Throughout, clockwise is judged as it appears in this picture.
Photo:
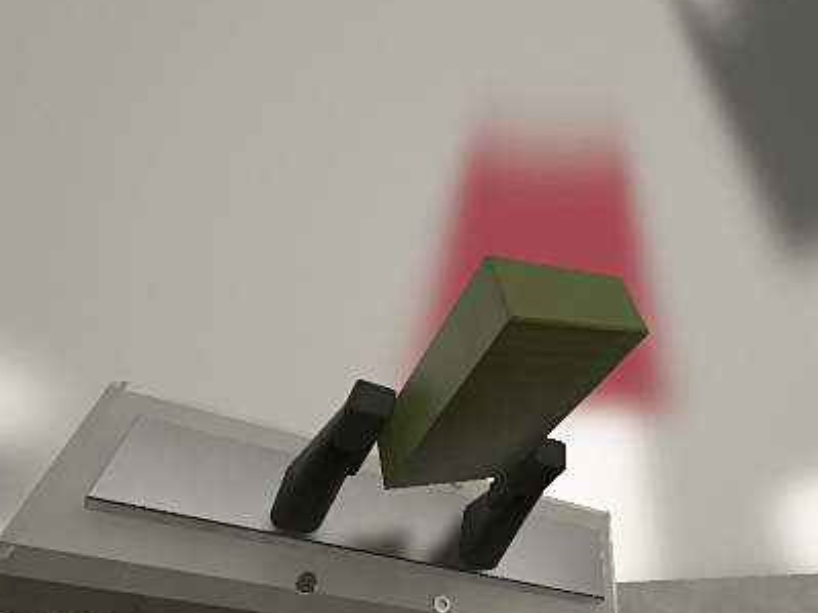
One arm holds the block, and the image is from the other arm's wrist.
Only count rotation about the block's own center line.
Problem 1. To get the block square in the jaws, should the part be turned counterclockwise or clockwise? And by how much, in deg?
Clockwise, 21°
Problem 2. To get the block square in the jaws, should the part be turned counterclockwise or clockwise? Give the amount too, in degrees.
Clockwise, 21°
